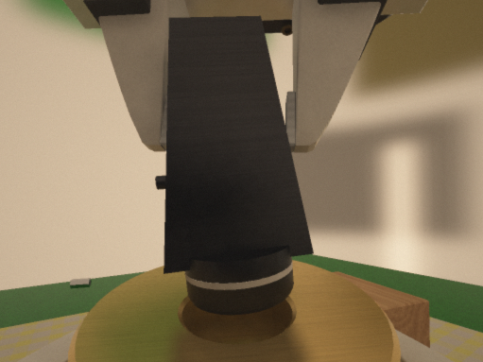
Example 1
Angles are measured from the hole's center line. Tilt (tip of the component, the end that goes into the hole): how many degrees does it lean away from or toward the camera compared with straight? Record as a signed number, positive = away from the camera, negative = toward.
-2.6°
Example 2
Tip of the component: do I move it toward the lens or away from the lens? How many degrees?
Away from the lens, 2.6°
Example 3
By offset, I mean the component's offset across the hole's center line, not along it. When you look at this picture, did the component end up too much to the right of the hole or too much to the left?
right
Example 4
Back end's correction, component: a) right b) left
a
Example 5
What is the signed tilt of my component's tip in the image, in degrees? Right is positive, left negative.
4.8°
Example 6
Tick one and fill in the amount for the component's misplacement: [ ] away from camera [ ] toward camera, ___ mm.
Away from camera, 2.0 mm
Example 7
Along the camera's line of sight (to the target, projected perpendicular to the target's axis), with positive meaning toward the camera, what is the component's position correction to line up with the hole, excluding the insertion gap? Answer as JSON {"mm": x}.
{"mm": 2.0}
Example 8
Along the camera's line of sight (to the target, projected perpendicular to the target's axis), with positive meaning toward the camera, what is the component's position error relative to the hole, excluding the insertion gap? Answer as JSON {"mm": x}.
{"mm": -2.0}
